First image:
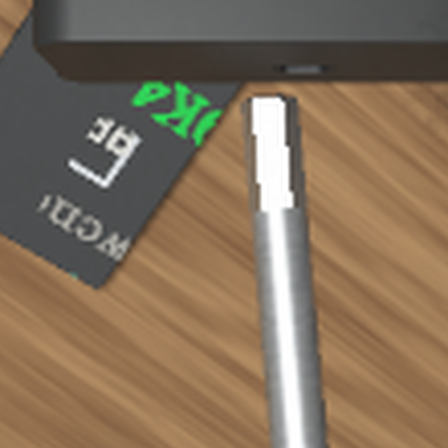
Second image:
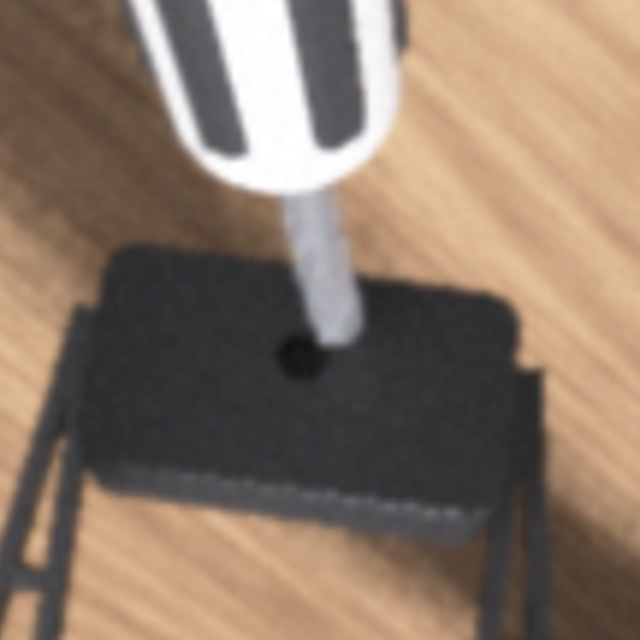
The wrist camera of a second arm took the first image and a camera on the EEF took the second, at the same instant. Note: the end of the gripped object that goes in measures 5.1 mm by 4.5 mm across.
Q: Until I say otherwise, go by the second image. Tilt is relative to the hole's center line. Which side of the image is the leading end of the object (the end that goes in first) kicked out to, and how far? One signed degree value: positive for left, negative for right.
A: -5.0°

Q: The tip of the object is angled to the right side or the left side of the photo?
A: It is angled to the right side.

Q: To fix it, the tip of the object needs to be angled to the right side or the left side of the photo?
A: It needs to be angled to the left side.

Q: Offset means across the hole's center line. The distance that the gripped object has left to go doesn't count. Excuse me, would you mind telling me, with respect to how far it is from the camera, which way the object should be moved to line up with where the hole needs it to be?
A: Nearer the camera

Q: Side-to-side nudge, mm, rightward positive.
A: -3.3 mm

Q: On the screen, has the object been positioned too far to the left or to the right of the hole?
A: It has been positioned too far to the right.

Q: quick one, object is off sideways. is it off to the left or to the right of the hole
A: to the right
